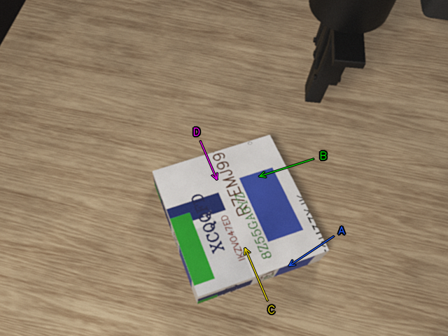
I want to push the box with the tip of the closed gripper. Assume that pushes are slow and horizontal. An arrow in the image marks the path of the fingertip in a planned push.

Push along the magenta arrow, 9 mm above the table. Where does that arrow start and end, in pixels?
From [200, 141] to [216, 179]

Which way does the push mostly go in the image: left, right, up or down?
down

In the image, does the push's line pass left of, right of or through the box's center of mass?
Through it

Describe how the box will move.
It slides along with almost no turn.
